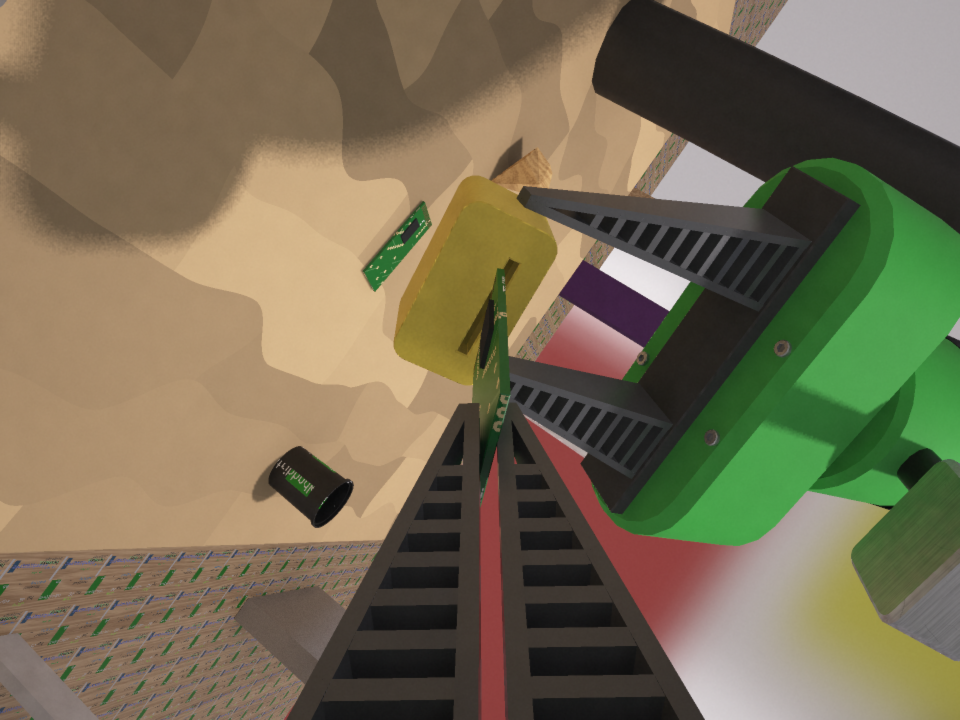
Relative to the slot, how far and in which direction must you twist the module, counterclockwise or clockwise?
Twist it 16° clockwise.

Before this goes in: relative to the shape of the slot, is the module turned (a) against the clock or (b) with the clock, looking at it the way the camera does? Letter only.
a

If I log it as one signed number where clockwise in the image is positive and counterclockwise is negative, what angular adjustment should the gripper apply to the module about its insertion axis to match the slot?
16°

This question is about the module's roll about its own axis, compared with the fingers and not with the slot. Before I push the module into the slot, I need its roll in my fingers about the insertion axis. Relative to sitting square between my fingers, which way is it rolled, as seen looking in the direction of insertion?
Clockwise

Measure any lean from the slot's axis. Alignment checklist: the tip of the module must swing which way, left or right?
left

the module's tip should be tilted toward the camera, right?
yes

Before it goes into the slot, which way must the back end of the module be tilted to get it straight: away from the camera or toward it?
The back end must be tilted 2° away from the camera.
